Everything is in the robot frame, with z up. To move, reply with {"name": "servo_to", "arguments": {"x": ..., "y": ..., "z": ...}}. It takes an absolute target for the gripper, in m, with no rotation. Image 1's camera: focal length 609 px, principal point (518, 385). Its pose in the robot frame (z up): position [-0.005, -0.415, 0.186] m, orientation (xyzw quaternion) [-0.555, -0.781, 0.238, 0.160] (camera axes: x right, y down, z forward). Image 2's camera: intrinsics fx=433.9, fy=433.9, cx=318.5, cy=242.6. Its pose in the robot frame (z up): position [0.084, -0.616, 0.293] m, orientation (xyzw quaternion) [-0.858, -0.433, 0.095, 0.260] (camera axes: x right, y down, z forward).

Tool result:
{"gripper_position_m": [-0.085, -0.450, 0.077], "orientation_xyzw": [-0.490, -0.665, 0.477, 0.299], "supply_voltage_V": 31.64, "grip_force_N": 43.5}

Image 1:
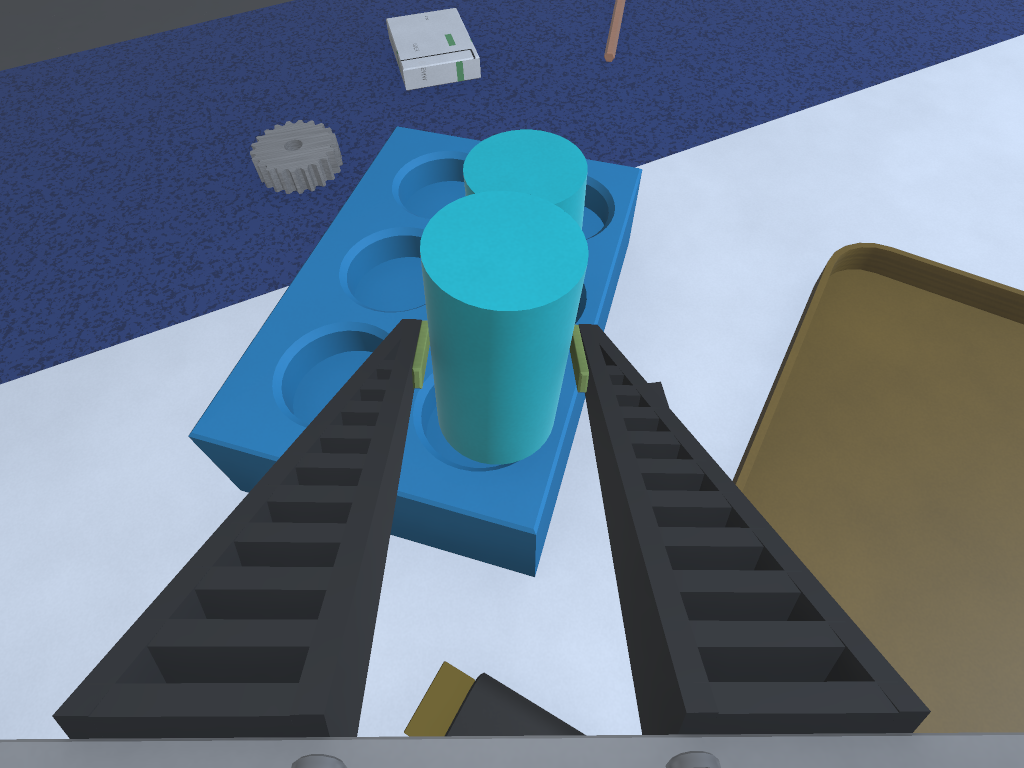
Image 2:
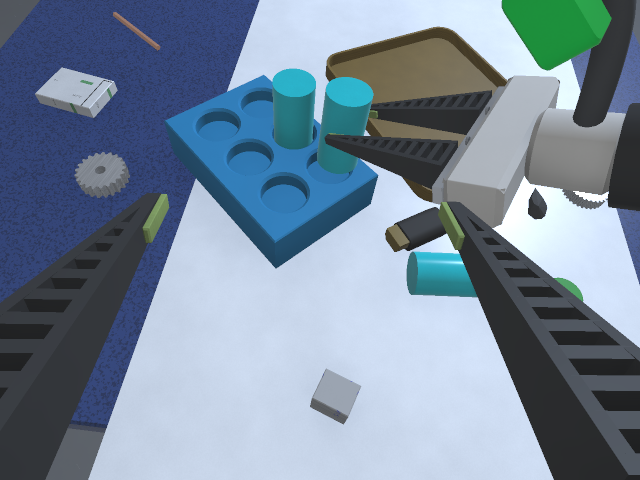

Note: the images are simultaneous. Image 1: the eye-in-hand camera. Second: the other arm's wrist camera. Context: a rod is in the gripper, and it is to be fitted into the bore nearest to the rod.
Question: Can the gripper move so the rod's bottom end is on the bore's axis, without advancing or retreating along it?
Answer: {"name": "servo_to", "arguments": {"x": -0.088, "y": -0.456, "z": 0.077}}
